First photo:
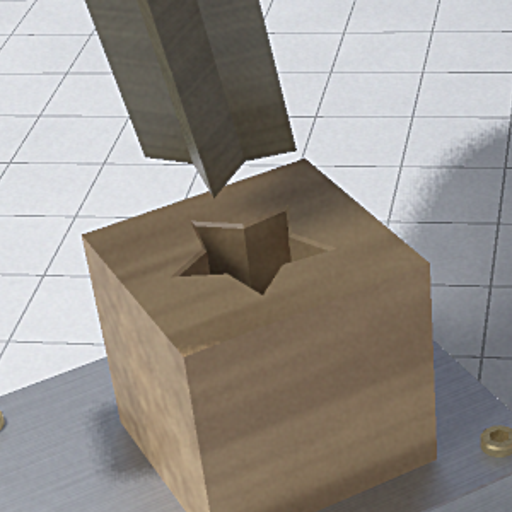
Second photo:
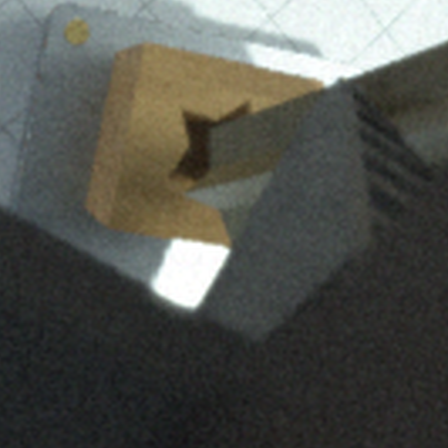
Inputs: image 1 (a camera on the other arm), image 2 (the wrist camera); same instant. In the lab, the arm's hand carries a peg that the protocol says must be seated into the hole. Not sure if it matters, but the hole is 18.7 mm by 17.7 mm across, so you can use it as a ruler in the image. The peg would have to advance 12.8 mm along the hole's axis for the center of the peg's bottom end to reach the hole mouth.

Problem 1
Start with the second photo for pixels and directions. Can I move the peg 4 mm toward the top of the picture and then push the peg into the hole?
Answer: Not yet. Tilt the peg's tail end 16 degrees toward the bottom of the picture and 13 degrees nearer to the camera, pivoting on its tip. Roll it 18 degrees anticlockwise, as seen from its tail end. Then make that move, and push it straight in.
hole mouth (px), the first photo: (249, 248)
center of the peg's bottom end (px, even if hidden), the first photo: (224, 138)
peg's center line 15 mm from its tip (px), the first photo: (195, 47)
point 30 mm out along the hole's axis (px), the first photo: (220, 14)
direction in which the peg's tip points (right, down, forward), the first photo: [0.16, 0.51, 0.84]
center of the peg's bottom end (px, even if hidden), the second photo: (235, 186)
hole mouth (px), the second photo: (220, 153)
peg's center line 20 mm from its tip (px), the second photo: (316, 165)
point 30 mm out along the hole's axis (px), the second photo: (281, 165)
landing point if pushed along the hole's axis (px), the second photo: (213, 179)
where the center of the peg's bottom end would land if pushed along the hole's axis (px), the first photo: (236, 231)
